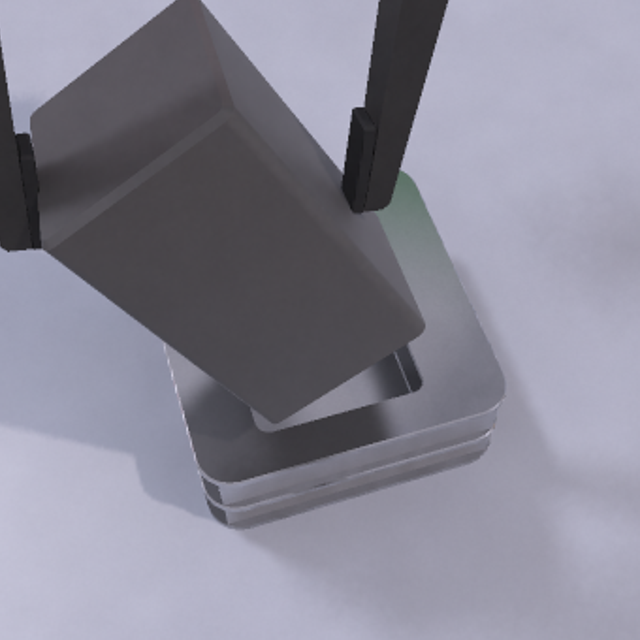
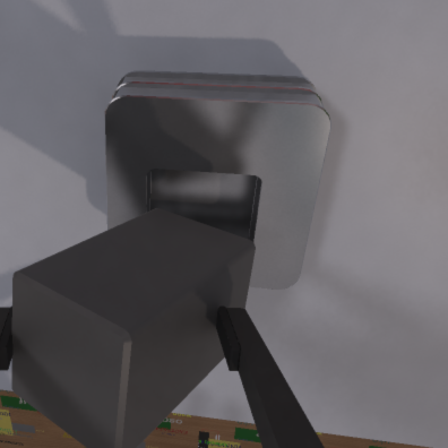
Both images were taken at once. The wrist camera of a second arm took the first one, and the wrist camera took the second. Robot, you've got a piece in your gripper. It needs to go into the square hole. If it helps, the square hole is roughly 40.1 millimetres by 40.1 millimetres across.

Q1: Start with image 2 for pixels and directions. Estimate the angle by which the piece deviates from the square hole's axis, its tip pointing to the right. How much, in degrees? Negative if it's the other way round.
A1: +29
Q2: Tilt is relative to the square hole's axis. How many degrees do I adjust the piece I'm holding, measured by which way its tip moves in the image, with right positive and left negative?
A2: -29°
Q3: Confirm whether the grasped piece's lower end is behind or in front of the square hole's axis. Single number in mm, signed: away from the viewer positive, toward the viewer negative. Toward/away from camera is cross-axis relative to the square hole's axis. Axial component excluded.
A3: +8.0
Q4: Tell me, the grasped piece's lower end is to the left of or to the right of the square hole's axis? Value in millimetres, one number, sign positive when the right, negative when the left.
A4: -0.4
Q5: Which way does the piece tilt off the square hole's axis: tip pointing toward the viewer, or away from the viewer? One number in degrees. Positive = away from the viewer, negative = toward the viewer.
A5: +14
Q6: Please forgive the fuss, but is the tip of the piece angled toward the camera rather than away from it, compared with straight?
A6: No
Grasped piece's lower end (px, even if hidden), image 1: [327, 318]
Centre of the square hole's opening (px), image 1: [318, 340]
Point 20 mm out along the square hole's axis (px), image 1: [317, 291]
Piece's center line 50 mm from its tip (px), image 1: [177, 171]
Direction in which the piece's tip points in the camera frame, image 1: [0.50, 0.44, 0.74]
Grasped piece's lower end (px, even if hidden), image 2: [196, 273]
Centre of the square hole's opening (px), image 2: [200, 219]
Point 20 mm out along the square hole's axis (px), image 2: [198, 253]
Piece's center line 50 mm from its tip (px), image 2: [101, 339]
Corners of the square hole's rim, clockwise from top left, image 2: [146, 168], [263, 175], [250, 267], [145, 257]
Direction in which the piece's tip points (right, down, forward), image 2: [0.63, -0.21, 0.75]
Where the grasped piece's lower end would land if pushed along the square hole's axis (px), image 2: [198, 237]
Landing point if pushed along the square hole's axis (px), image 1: [327, 368]
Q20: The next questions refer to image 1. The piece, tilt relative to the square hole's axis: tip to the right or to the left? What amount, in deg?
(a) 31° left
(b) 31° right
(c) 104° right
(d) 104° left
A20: b
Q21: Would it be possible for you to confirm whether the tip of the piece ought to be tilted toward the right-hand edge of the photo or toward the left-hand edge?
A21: It ought to be tilted toward the left-hand edge.
